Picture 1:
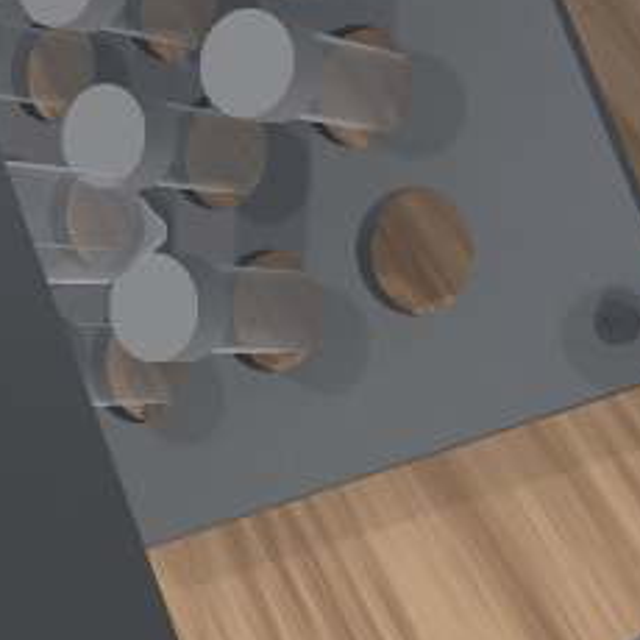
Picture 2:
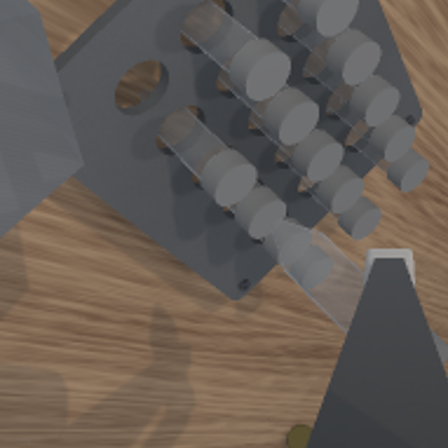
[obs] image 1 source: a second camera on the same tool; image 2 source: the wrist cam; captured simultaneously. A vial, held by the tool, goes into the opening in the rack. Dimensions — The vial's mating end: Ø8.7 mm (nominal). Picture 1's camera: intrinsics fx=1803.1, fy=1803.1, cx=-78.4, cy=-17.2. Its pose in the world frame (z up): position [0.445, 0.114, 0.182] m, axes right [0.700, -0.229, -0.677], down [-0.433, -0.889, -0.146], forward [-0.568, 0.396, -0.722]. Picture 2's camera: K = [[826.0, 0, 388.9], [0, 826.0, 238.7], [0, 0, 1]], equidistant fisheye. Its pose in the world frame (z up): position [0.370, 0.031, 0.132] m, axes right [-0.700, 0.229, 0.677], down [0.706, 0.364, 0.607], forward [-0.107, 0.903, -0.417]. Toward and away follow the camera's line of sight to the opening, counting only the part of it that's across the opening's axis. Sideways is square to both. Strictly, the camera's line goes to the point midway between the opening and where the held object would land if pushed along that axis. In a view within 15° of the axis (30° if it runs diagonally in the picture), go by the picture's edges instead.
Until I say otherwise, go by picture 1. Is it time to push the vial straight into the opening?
Yes. It's lined up and straight, so push it straight in.
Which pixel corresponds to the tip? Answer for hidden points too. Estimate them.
x=156, y=232
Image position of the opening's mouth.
x=413, y=250
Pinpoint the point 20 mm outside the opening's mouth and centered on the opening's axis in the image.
x=307, y=241
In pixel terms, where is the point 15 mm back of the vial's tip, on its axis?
x=41, y=223
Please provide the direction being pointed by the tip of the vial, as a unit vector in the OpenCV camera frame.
[0.67, 0.14, 0.73]
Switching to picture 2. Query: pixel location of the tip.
x=275, y=224
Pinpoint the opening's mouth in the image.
x=142, y=88
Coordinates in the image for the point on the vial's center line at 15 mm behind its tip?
x=332, y=281
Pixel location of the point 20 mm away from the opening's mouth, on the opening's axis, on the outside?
x=197, y=142
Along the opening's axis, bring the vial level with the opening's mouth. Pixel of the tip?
x=139, y=88
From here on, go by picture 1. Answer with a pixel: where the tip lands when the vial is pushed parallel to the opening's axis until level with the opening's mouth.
x=419, y=253
